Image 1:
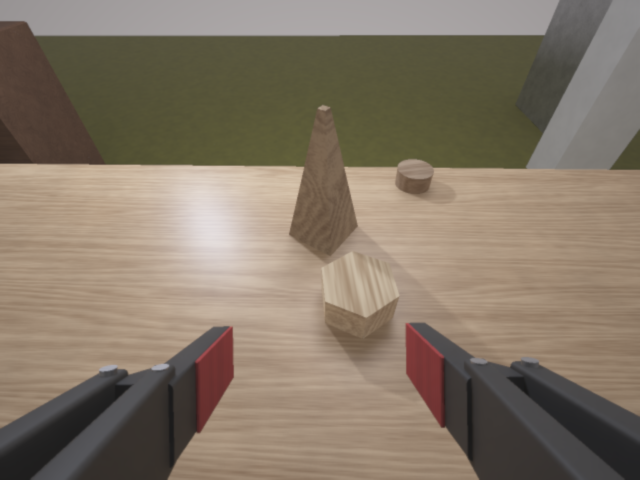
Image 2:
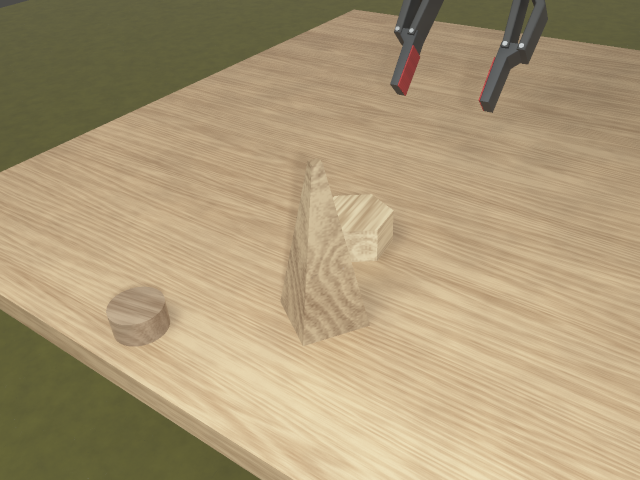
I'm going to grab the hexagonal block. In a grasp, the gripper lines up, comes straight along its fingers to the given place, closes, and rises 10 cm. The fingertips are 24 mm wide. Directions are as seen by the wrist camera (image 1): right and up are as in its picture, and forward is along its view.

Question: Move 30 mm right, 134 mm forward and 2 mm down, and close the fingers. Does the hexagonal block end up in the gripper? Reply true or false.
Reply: true
